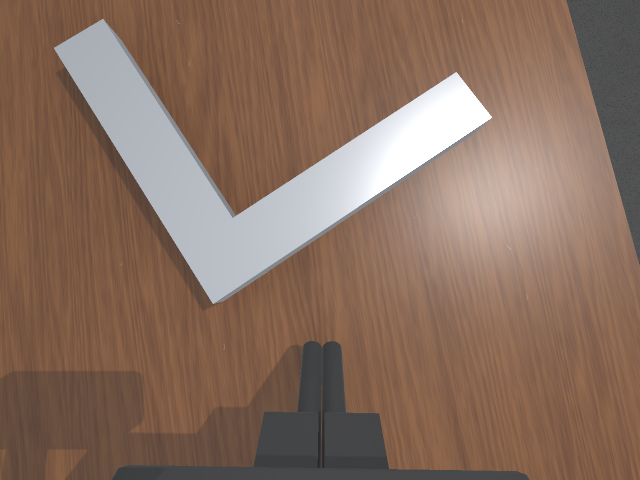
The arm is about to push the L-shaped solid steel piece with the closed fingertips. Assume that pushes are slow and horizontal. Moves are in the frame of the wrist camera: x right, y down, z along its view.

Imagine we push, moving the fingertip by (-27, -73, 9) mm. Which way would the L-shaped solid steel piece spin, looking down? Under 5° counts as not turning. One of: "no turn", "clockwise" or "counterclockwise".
no turn

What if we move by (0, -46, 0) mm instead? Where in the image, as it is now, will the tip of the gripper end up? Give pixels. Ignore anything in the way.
(322, 261)

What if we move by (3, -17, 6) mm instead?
(328, 317)
